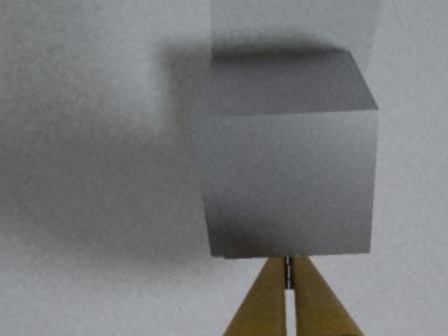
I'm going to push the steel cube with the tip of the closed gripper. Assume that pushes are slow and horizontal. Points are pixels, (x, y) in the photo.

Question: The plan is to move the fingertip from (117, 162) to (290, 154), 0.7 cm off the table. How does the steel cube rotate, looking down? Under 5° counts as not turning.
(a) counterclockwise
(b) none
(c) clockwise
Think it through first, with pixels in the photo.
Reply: In the photo, it goes mostly right.
The center of mass is at (285, 148). Projected to the push's height, it's at (284, 124).
The push's line passes below the center of mass.
Pushing right, below the center of mass, turns it counterclockwise.
Answer: a
